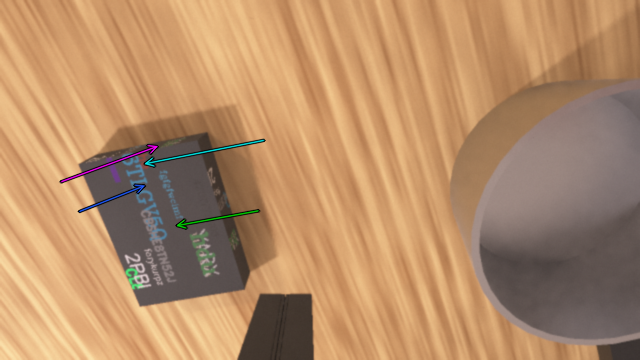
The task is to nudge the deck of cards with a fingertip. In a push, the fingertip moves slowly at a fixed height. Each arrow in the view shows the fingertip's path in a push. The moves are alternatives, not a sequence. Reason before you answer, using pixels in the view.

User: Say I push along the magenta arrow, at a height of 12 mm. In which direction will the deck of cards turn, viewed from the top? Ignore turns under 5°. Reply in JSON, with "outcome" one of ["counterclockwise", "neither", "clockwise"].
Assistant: Center of mass: (172, 223)
Path: (61, 181) to (156, 146)
Looking along the push, its line passes 43 mm left of the center of mass.
Pushing on the left turns it clockwise.
Answer: {"outcome": "clockwise"}

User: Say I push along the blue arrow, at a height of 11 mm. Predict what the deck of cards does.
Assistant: Center of mass: (172, 223)
Path: (79, 211) to (143, 186)
Looking along the push, its line passes 26 mm left of the center of mass.
Pushing on the left turns it clockwise.
Answer: It slides, and turns clockwise by about 30° (seen from above).
